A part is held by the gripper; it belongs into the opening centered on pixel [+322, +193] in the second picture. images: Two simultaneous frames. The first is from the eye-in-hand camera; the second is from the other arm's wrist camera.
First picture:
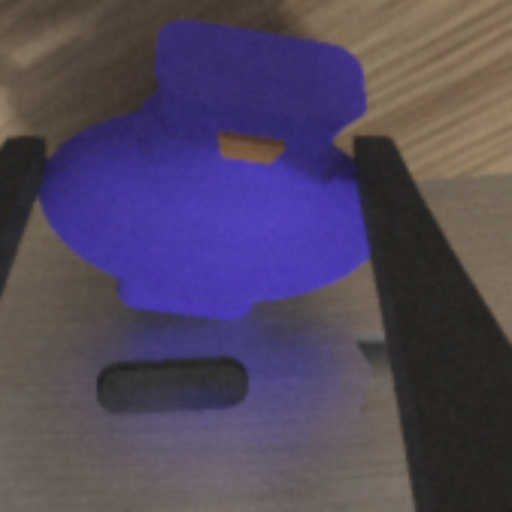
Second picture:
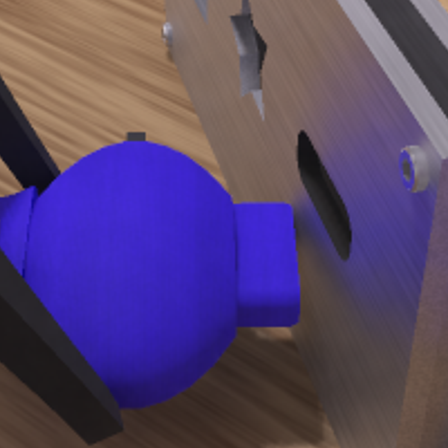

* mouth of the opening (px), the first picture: (172, 385)
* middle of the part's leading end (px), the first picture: (183, 295)
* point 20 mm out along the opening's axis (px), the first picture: (163, 332)
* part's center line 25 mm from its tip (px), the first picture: (211, 216)
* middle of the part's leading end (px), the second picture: (294, 262)
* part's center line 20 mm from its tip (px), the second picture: (175, 264)
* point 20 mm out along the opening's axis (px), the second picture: (200, 212)
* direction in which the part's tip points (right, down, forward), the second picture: [1.00, -0.01, 0.04]
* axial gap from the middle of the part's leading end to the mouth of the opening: 2.8 mm
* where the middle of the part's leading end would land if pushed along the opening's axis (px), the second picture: (310, 259)
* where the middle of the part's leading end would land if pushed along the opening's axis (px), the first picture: (184, 303)

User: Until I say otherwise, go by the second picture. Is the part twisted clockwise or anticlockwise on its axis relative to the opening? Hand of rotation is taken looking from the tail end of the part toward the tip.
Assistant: clockwise

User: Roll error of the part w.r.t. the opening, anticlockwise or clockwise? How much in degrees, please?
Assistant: 4.4 degrees clockwise

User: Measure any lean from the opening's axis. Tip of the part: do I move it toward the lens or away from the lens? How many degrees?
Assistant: Away from the lens, 10.4°

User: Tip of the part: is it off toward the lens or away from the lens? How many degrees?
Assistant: Toward the lens, 10.4°

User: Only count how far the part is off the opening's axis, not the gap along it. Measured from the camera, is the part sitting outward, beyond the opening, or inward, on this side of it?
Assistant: Outward

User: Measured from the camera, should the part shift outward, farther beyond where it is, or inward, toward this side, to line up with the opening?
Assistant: Inward

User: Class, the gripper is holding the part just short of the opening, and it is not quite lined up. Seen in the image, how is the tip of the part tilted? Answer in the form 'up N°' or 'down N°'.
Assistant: down 8.5°

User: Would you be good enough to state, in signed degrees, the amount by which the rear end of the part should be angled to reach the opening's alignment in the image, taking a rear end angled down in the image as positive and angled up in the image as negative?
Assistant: +8.5°

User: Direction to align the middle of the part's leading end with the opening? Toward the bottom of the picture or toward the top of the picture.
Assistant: up

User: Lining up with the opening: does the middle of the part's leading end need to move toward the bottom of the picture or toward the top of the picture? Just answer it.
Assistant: up
